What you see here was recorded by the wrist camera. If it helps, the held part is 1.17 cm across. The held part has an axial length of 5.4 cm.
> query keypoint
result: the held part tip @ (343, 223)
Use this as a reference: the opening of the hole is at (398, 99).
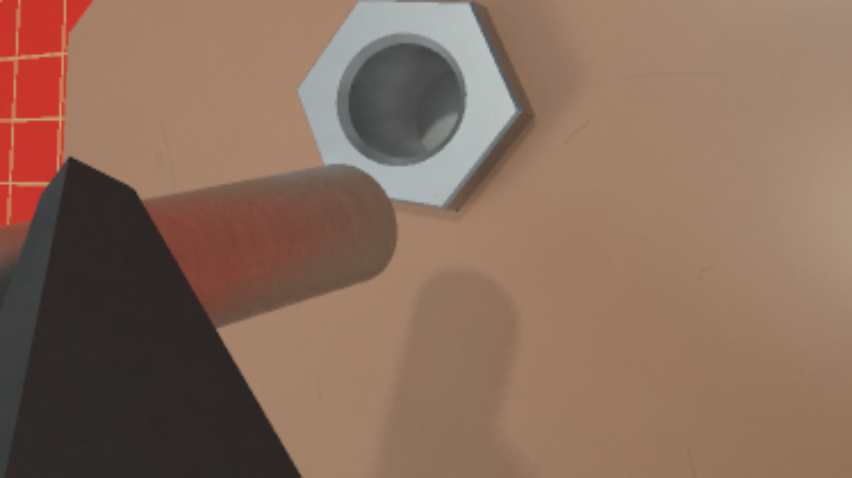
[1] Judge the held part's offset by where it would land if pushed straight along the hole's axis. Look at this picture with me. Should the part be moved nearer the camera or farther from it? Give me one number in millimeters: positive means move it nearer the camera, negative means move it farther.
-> -8.0 mm
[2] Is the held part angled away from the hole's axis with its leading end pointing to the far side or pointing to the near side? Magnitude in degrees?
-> near side, 6 deg
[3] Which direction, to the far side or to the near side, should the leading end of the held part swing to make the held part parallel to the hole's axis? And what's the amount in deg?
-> far side, 6 deg
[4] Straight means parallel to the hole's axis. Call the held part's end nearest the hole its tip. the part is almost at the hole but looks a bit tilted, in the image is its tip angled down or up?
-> its tip is angled up.
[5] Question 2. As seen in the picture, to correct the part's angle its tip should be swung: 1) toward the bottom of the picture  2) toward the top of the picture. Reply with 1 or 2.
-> 1
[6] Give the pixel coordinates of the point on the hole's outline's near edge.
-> (456, 106)
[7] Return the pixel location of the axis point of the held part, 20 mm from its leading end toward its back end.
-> (204, 258)
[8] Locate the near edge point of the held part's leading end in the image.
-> (397, 236)
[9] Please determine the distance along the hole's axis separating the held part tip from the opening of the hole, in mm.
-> 24.9 mm
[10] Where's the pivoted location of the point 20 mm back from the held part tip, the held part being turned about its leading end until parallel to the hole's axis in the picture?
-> (229, 217)
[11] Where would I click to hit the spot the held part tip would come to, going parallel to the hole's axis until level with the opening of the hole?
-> (446, 228)
